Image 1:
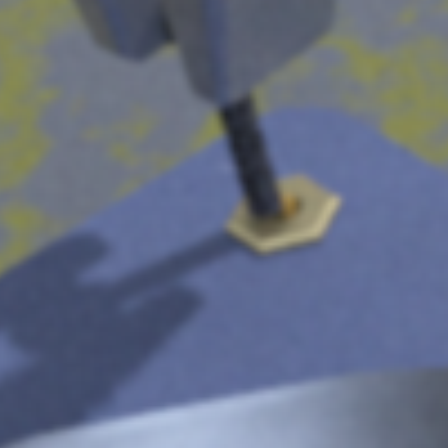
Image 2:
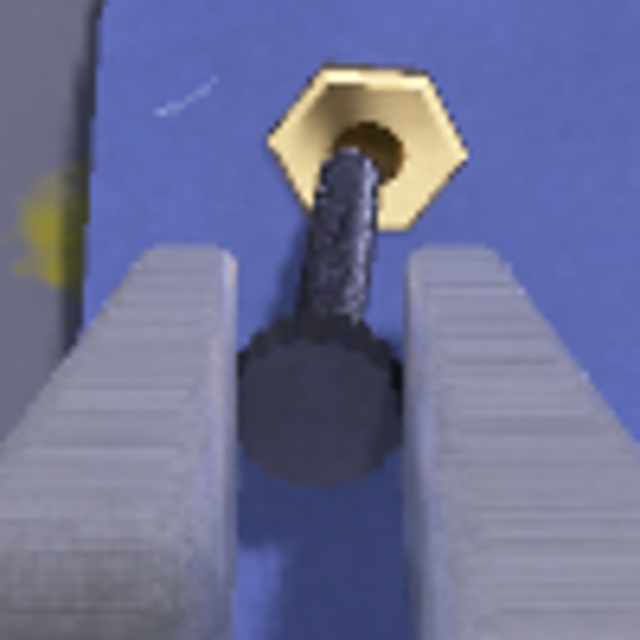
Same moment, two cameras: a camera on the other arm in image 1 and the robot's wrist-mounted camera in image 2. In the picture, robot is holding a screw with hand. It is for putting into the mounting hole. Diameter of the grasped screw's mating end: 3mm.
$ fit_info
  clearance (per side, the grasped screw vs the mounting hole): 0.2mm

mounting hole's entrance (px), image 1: (281, 207)
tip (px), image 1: (265, 208)
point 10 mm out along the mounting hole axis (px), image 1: (260, 105)
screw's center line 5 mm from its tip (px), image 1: (250, 156)
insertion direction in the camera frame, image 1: [0.10, 0.85, 0.52]
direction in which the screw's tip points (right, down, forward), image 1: [0.17, 0.86, 0.49]
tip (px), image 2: (350, 176)
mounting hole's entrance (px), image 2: (367, 155)
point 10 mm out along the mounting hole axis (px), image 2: (370, 267)
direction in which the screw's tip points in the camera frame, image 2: [0.08, -0.55, 0.83]
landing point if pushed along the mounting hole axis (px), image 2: (350, 174)
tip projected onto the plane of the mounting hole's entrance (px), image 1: (266, 210)
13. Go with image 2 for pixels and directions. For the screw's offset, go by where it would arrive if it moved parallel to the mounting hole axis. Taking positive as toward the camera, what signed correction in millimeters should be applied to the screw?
+0.9 mm
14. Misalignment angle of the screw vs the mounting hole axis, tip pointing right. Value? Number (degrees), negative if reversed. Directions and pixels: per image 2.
4.5
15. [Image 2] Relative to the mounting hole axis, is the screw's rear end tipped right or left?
left
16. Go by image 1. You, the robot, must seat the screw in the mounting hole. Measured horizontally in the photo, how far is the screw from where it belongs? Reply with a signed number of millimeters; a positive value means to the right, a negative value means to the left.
-1.2 mm
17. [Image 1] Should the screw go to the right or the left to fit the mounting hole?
It should go to the right.
